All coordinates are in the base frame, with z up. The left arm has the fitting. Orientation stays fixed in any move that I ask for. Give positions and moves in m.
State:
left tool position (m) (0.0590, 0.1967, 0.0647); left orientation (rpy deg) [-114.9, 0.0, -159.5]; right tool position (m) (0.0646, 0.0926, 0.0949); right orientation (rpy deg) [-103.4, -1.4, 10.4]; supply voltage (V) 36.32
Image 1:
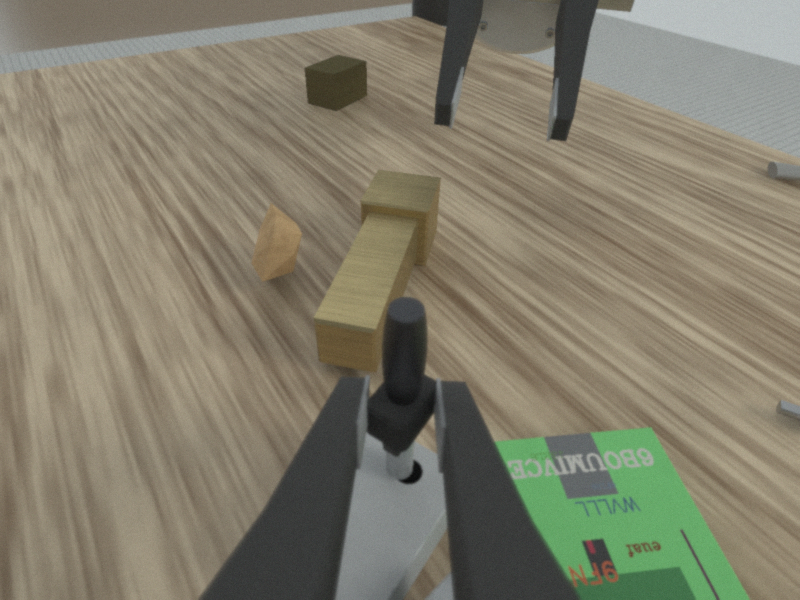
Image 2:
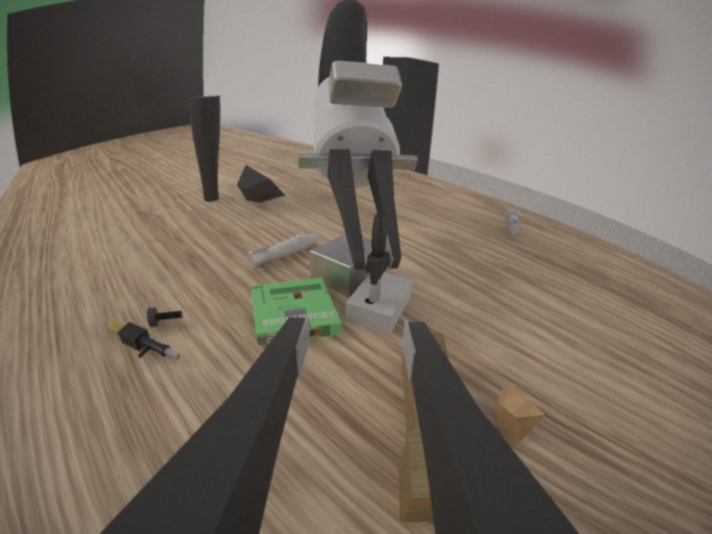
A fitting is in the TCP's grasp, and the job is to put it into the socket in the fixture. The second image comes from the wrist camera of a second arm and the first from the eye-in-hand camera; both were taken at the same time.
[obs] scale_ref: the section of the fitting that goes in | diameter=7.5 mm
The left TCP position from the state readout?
(0.0590, 0.1967, 0.0647)
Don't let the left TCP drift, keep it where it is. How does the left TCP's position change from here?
(0.0000, 0.0000, 0.0000)
